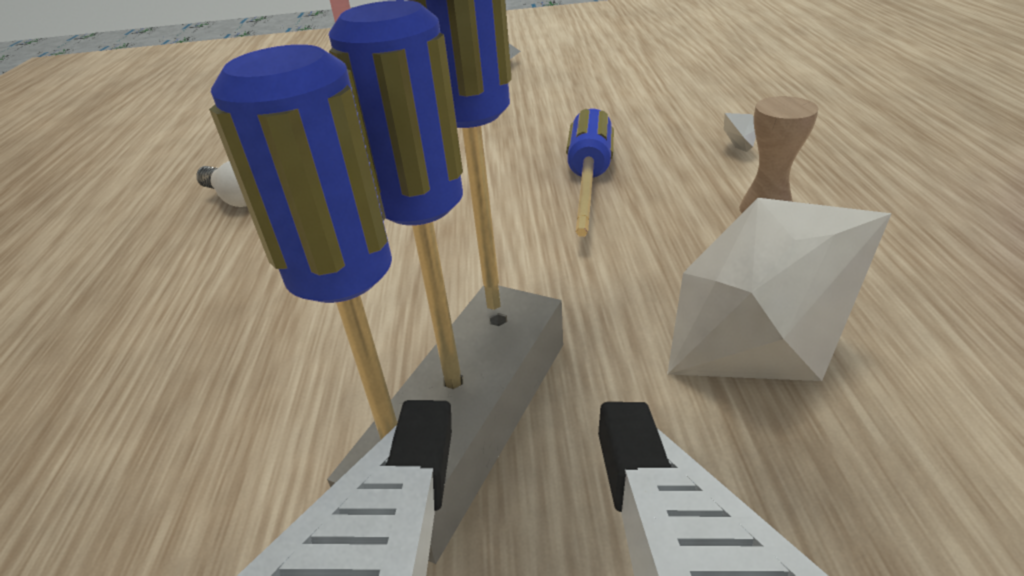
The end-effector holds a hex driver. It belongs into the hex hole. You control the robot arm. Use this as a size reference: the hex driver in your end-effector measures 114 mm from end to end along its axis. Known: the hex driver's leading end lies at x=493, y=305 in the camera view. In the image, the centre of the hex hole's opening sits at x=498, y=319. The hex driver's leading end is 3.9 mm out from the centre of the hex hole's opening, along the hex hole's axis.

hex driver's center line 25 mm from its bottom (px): x=486, y=245
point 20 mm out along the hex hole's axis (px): x=492, y=272
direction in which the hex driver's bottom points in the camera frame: [0.08, 0.79, 0.61]
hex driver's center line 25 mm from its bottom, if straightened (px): x=486, y=245
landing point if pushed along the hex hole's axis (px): x=494, y=314

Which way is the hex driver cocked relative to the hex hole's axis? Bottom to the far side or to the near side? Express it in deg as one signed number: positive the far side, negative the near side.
0.0

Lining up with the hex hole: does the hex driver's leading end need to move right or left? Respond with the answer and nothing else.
right

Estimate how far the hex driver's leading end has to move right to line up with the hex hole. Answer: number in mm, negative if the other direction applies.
1

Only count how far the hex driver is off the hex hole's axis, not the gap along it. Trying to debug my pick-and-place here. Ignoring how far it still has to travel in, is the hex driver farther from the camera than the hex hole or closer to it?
Farther

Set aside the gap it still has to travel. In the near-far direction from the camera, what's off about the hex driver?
It's too far from the camera.
